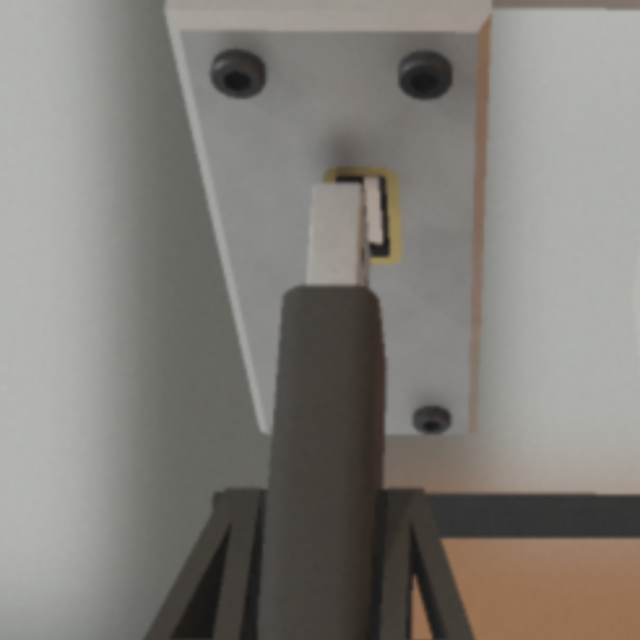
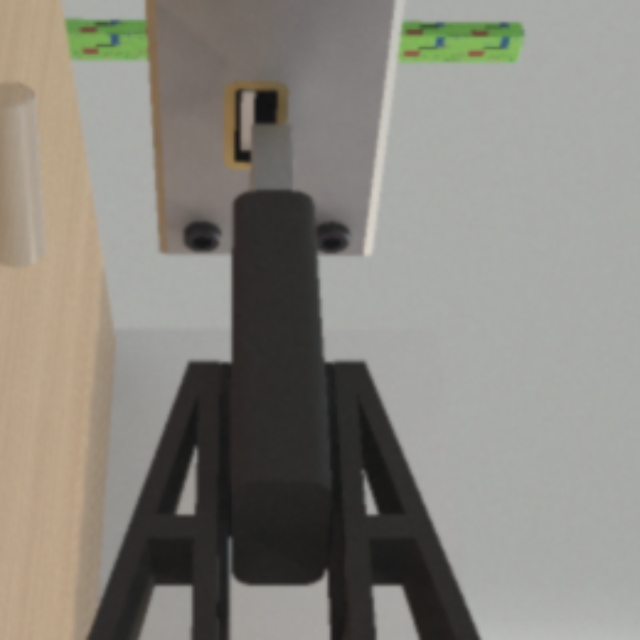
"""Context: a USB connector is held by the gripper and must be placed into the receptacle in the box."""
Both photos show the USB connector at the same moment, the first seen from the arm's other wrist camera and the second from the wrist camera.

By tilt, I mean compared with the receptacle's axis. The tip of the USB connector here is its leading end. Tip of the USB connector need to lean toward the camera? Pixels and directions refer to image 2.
Yes
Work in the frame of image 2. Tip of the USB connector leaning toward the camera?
No
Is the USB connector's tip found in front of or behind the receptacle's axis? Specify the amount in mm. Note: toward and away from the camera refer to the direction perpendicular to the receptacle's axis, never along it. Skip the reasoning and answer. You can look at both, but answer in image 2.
2.9 mm behind
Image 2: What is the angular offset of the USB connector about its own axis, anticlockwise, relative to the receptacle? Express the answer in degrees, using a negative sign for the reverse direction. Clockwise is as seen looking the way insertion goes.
+0.5
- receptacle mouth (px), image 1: (363, 217)
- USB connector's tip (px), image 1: (343, 219)
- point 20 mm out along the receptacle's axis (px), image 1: (354, 391)
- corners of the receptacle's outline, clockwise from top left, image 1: (335, 174), (385, 175), (390, 257), (343, 256)
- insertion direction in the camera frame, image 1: [0.00, -0.83, 0.56]
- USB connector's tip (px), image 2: (270, 162)
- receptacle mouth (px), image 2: (255, 126)
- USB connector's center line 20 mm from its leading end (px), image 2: (274, 303)
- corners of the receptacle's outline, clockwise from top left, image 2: (234, 88), (278, 89), (275, 162), (234, 162)
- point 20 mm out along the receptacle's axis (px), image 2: (257, 275)
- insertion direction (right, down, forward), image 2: [0.00, -0.68, 0.74]
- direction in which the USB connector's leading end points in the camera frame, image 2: [0.00, -0.61, 0.80]
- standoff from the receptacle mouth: 2.7 mm
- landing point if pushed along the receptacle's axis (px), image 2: (270, 144)
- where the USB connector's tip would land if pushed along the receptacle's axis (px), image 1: (344, 198)
